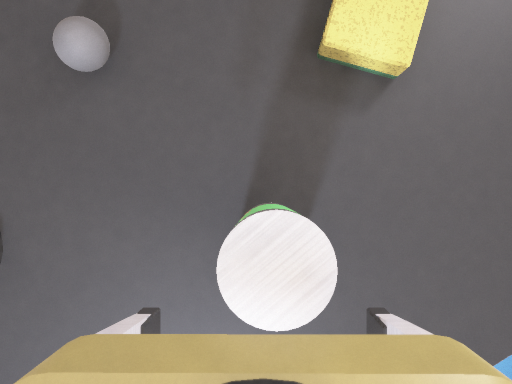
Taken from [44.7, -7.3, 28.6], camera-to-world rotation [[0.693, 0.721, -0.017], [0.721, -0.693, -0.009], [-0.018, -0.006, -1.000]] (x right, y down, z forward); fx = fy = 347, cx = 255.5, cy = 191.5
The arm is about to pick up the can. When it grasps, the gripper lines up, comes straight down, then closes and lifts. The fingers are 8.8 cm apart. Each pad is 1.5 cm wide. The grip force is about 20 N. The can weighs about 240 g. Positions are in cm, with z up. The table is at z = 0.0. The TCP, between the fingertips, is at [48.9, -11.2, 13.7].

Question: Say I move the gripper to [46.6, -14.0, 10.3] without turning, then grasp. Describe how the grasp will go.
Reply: A finger hits the can on the way in.

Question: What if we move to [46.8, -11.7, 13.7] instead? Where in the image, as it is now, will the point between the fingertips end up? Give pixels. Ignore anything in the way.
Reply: [222, 300]

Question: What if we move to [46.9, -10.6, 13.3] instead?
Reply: [242, 280]

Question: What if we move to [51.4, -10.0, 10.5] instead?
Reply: [314, 323]

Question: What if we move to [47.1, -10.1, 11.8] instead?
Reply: [254, 271]

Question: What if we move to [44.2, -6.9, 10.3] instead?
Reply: [260, 183]

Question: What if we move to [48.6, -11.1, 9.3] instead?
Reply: [261, 293]

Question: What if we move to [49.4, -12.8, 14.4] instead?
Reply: [245, 371]
